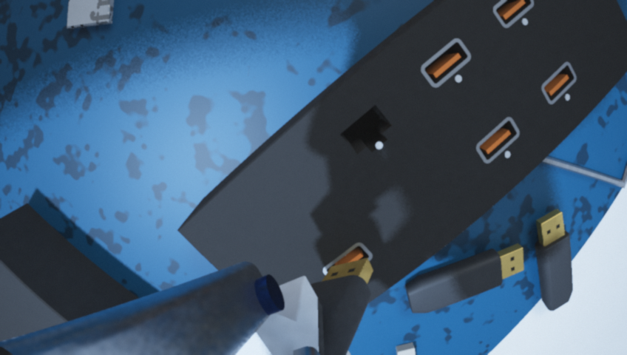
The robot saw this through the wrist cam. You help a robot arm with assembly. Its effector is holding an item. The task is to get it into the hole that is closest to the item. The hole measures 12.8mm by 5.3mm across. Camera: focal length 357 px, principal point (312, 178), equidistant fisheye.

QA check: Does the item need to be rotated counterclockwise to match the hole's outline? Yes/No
Yes
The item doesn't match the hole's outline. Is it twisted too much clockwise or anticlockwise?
clockwise
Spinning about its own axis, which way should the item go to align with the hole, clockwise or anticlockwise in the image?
It should go anticlockwise.
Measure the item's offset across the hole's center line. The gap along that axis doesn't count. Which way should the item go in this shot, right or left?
It should go left.
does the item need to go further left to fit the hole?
yes
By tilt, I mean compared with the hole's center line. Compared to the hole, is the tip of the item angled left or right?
Right.
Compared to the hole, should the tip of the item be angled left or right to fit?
Left.
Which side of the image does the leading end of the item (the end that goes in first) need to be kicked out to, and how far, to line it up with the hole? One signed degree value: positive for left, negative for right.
22°
